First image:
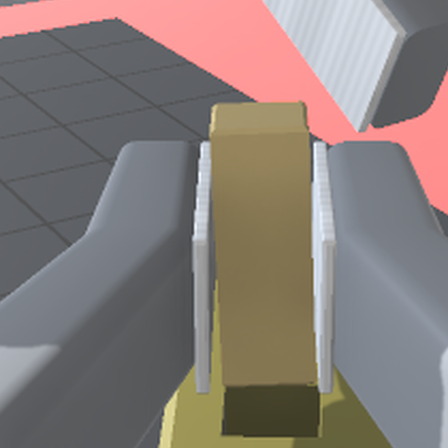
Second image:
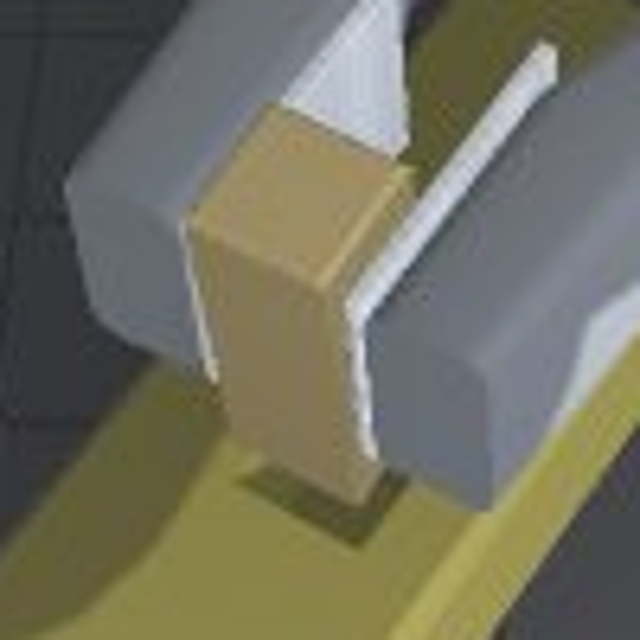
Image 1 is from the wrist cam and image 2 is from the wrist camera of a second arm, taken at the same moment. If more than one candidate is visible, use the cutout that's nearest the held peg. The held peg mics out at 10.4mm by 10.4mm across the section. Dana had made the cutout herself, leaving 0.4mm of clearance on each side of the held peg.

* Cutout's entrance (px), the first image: (271, 410)
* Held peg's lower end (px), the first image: (269, 366)
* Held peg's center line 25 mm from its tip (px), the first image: (260, 157)
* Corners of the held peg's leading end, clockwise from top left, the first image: (228, 350), (309, 347), (311, 384), (227, 387)
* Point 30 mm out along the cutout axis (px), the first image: (271, 168)
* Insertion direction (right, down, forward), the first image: [0.01, 0.92, 0.40]
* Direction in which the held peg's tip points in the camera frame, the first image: [0.04, 0.94, 0.34]
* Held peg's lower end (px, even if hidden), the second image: (334, 420)
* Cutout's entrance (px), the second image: (338, 459)
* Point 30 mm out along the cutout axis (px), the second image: (306, 207)
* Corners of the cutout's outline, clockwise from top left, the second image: (317, 371), (444, 437), (360, 551), (230, 481)
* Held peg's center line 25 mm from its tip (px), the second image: (303, 231)
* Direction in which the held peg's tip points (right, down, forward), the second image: [0.06, 0.53, 0.85]
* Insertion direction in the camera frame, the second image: [0.05, 0.59, 0.80]
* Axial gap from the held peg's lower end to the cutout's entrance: 6 mm
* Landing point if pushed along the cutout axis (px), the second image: (339, 463)
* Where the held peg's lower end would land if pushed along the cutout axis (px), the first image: (269, 409)
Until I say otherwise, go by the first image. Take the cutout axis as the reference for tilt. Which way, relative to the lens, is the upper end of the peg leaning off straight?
Away from the lens
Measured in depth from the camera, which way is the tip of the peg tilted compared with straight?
Toward the camera
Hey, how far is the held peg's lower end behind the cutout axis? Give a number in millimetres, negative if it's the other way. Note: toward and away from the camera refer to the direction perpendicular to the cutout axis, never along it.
0
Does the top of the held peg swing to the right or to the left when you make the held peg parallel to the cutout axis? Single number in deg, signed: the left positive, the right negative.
-1.9
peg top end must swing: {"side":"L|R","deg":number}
{"side":"R","deg":1.9}
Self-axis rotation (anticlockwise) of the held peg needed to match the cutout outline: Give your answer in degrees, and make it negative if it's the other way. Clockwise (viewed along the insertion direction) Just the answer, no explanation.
-1.3
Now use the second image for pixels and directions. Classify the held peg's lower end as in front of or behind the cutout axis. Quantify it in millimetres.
0 mm
